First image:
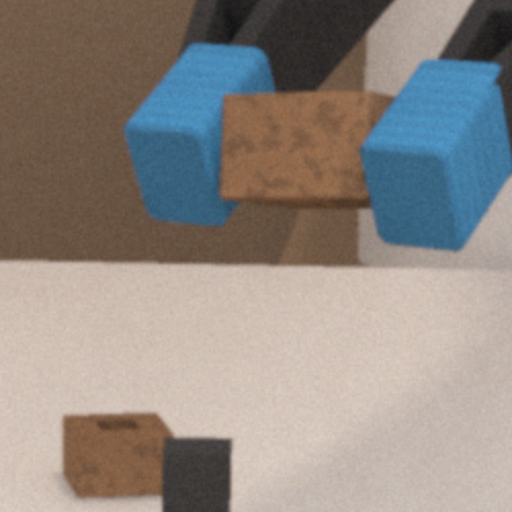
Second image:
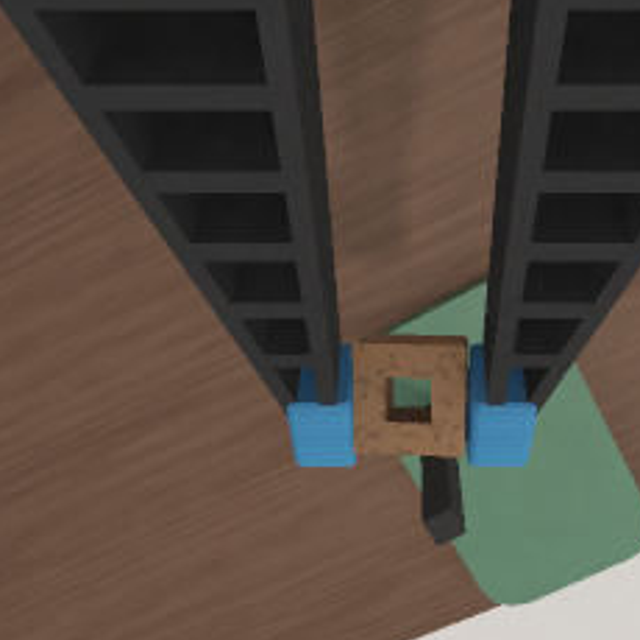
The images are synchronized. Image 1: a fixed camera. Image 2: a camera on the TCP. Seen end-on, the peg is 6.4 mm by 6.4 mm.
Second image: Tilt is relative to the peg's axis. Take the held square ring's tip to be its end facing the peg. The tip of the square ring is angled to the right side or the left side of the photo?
It is angled to the right side.

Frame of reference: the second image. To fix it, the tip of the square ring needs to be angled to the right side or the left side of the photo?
It needs to be angled to the left side.

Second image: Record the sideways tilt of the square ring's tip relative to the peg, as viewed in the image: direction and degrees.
Right, 5°

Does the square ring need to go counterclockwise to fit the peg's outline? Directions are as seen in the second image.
Yes

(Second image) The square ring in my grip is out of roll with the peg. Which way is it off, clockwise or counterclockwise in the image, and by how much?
Clockwise, by 29°.

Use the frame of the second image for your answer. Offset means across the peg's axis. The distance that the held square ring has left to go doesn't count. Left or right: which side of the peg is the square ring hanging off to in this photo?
left

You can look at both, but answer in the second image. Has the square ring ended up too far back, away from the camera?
No

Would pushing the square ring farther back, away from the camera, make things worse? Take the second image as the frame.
No

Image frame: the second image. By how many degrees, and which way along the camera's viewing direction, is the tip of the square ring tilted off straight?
11° away from the camera

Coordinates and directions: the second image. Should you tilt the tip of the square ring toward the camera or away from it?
toward
